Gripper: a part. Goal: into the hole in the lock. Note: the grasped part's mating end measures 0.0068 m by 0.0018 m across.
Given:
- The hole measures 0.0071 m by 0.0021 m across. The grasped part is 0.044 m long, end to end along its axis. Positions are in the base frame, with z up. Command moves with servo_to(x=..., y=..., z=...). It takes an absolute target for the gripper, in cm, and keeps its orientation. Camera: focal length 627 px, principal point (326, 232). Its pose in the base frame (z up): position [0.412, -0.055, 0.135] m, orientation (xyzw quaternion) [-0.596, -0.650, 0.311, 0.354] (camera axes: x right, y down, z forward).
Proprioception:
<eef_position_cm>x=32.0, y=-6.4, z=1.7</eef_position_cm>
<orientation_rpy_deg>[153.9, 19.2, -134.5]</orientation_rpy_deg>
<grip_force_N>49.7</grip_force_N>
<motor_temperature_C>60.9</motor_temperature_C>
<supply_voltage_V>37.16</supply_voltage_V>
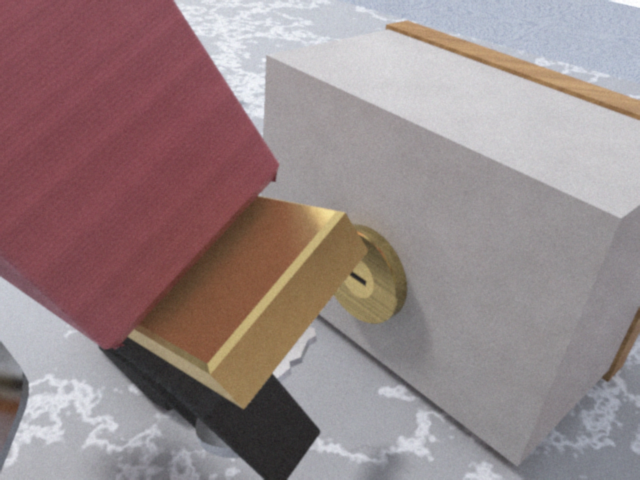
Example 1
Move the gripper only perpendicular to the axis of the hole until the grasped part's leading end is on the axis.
servo_to(x=31.6, y=-6.8, z=2.0)
